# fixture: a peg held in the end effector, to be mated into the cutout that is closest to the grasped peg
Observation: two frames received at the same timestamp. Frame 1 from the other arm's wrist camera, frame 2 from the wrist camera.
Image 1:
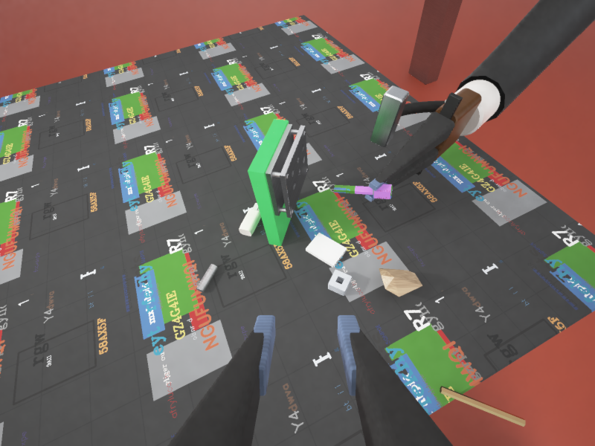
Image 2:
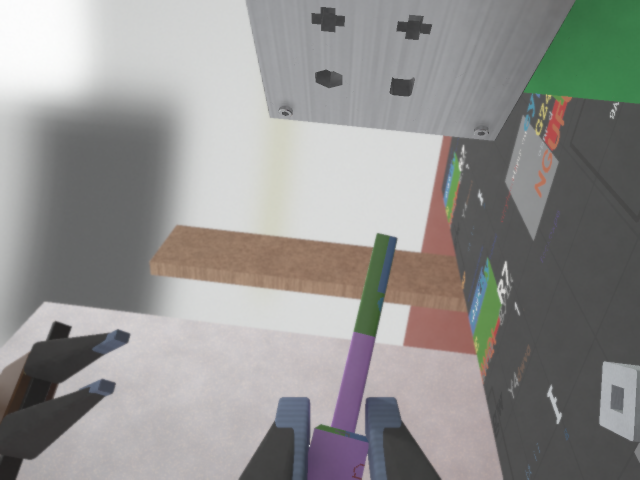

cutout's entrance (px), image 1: (294, 185)
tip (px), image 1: (334, 188)
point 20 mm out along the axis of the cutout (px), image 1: (312, 188)
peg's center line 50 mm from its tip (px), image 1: (382, 191)
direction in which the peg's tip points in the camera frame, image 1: [-0.95, -0.09, 0.30]
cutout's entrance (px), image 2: (402, 86)
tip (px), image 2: (385, 240)
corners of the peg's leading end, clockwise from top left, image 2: (376, 232), (398, 237), (394, 248), (374, 243)
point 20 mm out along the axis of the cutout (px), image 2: (395, 155)
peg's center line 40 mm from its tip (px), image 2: (343, 427)
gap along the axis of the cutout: 43.6 mm
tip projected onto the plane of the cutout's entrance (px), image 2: (400, 76)
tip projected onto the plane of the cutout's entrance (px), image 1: (295, 182)
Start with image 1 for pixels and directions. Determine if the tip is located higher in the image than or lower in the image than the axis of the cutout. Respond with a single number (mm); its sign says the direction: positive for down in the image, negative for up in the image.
-3.5
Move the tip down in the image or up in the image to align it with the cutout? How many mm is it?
down, 3.5 mm
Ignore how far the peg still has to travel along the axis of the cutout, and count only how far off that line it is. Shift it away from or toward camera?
Toward
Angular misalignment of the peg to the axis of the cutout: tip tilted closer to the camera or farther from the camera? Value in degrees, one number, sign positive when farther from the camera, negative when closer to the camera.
5
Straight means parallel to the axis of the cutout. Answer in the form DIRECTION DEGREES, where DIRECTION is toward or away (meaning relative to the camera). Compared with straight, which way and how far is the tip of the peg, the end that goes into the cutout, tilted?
away 5
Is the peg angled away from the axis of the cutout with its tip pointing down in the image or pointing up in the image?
down
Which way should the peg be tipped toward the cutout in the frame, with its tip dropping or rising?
rising
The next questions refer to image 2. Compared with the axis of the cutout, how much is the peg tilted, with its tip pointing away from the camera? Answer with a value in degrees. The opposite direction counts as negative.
1
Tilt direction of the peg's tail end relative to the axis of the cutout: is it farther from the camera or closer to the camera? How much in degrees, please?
closer, 1°
